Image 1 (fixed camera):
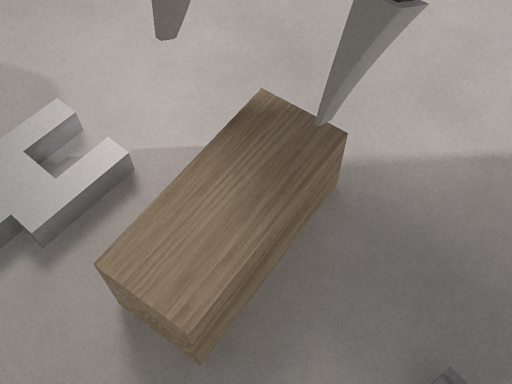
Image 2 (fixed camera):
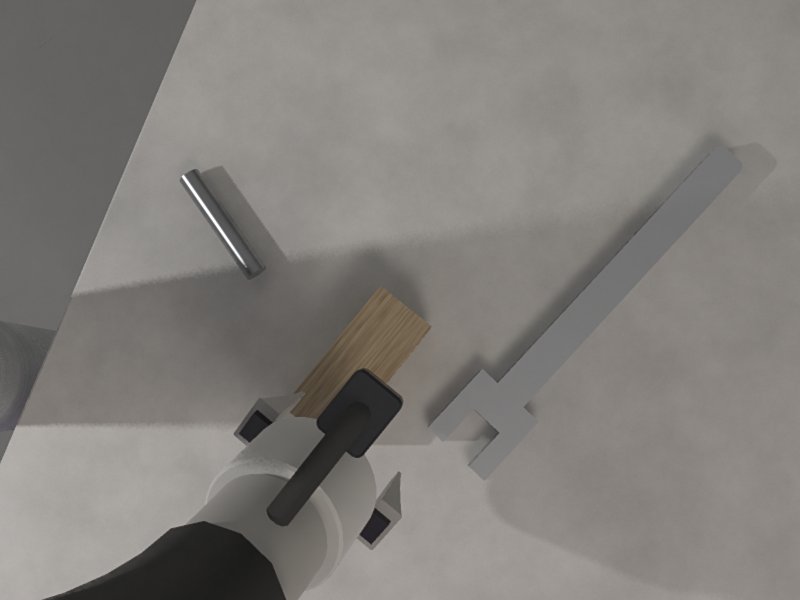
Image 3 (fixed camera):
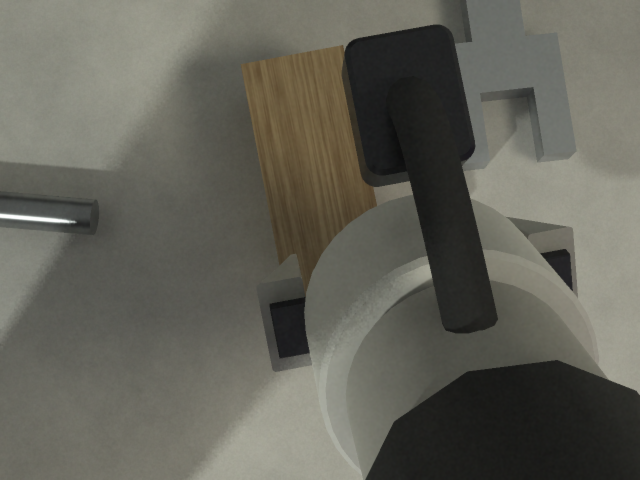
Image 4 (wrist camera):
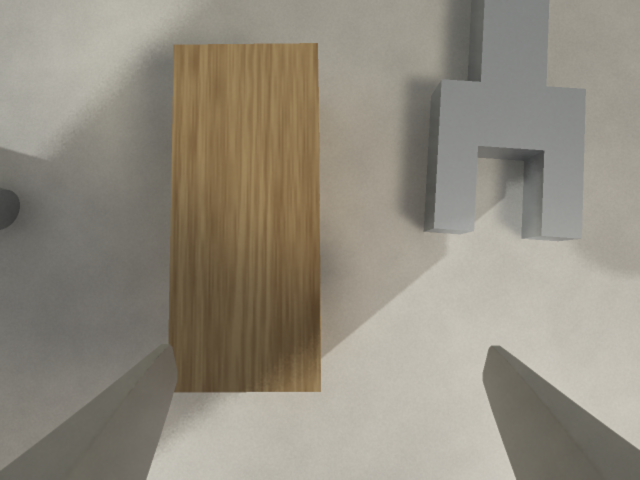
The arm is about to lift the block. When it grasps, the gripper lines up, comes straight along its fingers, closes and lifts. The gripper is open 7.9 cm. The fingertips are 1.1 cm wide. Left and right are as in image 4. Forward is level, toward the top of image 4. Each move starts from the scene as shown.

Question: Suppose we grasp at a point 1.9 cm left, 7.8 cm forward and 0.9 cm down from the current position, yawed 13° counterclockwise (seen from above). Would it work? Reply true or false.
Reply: false

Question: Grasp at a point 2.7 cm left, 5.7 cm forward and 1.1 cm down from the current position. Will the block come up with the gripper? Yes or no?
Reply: No

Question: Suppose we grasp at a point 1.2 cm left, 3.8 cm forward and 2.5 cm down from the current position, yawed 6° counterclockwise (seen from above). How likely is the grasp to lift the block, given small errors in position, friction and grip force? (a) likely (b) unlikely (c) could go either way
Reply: a

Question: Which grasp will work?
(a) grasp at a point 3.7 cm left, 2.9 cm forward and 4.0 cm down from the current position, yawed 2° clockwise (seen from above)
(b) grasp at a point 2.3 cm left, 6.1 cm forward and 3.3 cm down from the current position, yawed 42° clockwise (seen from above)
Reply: (a)

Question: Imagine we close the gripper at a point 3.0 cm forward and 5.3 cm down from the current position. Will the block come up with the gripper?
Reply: No

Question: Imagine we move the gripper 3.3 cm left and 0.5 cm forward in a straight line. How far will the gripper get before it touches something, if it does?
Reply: All the way

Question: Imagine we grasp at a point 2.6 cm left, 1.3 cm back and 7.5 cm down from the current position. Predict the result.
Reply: A finger hits the table on the way in.

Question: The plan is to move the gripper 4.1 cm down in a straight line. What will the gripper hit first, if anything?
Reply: The block
